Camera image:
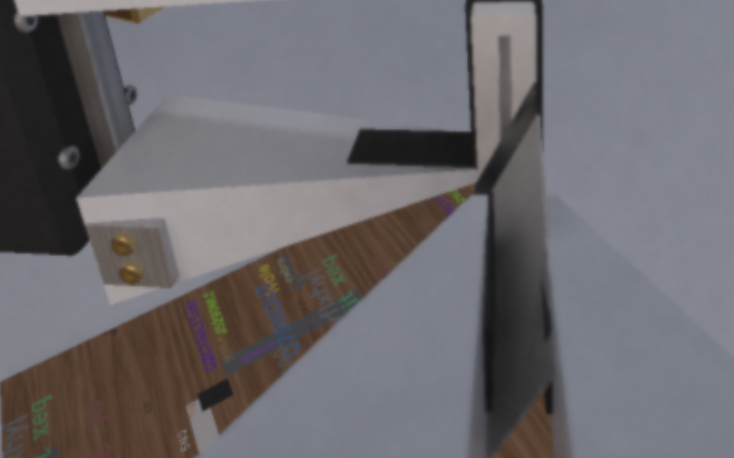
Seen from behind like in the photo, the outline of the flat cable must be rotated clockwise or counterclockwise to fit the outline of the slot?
counterclockwise

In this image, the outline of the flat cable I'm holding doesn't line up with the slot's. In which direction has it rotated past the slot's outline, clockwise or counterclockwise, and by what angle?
Clockwise, 26°.

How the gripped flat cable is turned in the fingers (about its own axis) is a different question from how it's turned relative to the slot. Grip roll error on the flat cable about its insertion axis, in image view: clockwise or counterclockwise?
clockwise

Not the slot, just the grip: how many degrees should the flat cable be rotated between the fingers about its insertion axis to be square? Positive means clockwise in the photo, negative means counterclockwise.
-26°

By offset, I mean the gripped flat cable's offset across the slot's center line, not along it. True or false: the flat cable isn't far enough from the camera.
False

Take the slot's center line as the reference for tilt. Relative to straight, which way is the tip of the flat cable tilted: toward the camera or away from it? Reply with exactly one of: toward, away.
toward

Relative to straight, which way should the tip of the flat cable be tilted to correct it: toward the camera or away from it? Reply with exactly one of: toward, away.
away

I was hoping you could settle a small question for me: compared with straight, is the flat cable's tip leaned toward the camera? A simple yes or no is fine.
Yes
